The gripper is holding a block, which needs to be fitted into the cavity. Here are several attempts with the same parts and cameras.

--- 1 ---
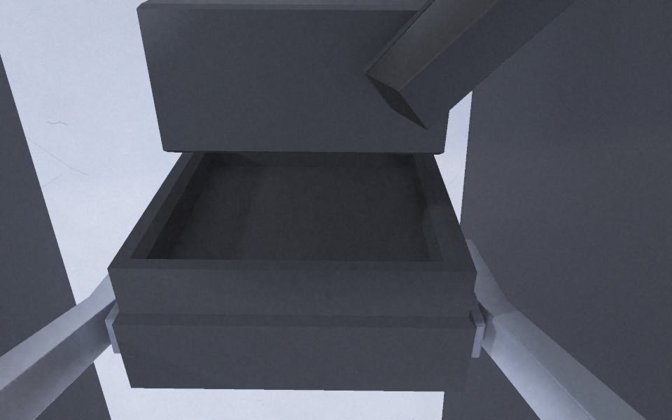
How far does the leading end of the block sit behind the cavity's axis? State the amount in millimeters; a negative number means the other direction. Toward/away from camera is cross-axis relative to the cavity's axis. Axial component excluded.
1.4
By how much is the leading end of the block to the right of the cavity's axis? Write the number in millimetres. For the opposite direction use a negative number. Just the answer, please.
2.2
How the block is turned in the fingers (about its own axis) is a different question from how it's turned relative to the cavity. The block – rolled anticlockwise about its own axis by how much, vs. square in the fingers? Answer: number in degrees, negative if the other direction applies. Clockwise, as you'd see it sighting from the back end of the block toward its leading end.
-27
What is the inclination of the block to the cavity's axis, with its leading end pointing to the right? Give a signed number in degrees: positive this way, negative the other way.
0
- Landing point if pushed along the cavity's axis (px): (312, 180)

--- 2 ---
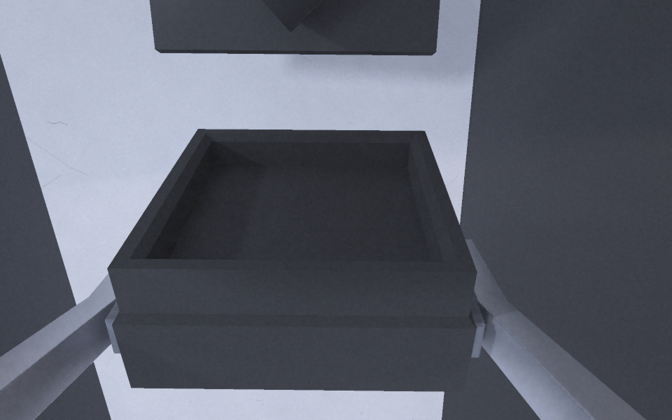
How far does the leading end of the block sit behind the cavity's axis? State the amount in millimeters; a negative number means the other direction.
10.5
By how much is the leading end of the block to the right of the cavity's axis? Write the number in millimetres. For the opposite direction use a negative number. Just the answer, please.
1.6
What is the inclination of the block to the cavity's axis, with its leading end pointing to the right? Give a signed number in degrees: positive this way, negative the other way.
-1
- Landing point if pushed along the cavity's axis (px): (309, 164)

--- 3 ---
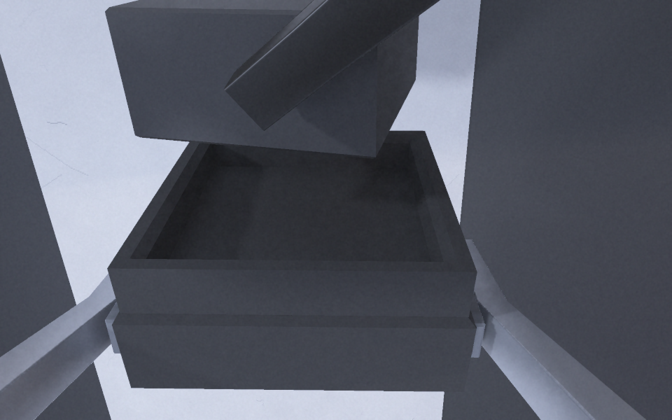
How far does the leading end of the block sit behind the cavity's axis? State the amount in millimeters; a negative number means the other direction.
8.0
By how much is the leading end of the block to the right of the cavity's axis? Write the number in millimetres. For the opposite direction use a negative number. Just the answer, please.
-2.0
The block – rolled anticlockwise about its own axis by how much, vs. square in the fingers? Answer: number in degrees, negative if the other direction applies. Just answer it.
-15
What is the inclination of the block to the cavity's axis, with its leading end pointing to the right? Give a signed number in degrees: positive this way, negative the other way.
2
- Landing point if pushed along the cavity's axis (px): (295, 169)

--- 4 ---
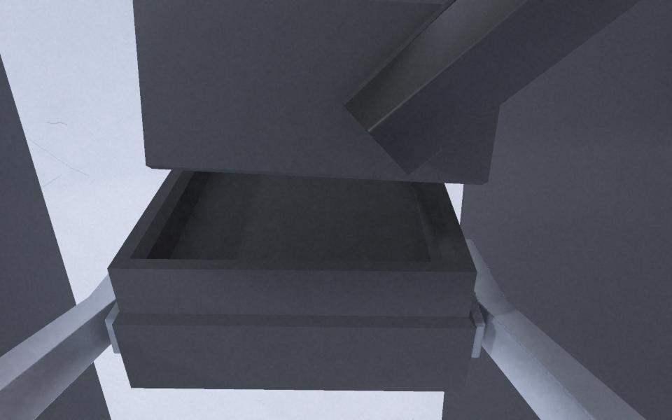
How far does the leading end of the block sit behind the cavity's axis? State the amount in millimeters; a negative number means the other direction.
-16.7
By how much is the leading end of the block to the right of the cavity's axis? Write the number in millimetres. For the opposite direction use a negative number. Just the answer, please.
4.4
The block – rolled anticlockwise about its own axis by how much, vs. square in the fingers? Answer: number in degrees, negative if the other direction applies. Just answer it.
-18
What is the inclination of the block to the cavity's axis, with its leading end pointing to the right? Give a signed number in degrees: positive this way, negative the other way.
-3
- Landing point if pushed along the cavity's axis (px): (323, 217)

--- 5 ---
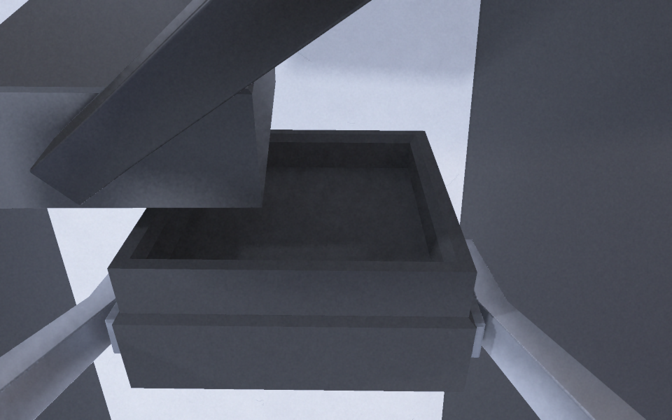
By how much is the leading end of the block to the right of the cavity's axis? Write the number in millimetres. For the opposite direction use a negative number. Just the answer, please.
-33.6
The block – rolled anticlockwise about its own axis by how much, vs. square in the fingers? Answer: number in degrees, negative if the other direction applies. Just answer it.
3
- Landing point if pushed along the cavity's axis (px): (167, 182)

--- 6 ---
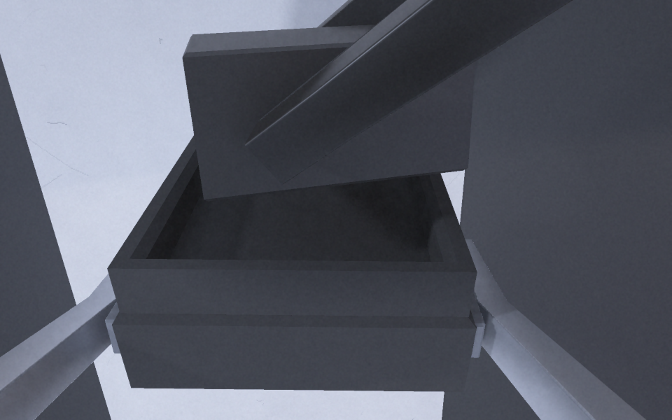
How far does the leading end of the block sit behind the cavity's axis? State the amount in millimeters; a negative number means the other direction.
0.0
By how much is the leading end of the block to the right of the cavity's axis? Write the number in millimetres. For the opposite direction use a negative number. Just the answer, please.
3.3
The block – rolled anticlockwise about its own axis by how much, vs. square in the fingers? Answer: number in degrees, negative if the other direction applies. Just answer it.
19
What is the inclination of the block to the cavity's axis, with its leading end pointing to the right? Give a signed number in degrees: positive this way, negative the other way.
2
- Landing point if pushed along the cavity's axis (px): (316, 182)

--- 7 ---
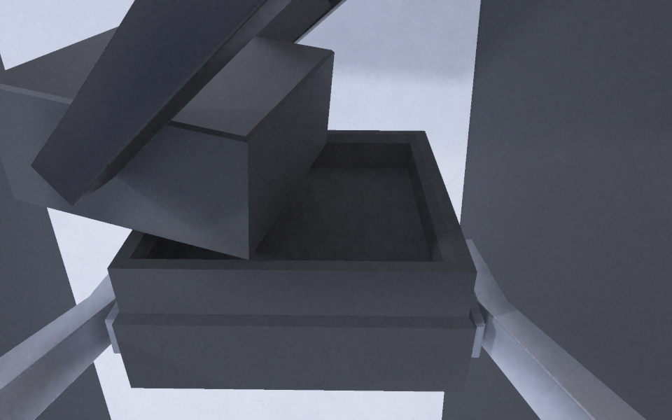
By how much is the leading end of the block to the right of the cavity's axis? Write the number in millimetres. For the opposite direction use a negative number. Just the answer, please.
-27.0
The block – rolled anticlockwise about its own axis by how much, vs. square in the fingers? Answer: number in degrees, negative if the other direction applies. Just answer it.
1
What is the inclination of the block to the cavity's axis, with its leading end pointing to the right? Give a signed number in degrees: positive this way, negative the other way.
-4
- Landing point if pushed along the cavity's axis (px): (194, 185)

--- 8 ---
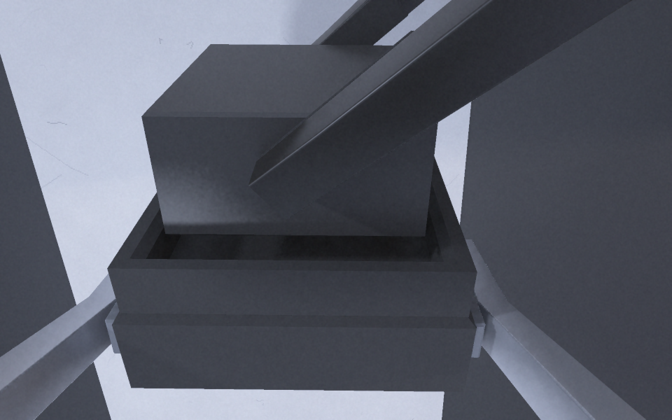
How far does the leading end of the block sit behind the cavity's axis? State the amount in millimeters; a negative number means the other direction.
0.0
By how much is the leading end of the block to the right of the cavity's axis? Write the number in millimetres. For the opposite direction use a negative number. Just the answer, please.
0.0
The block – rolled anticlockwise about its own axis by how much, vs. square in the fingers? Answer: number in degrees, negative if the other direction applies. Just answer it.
0
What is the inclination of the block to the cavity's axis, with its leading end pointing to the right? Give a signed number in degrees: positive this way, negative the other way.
0
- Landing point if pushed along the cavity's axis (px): (303, 183)
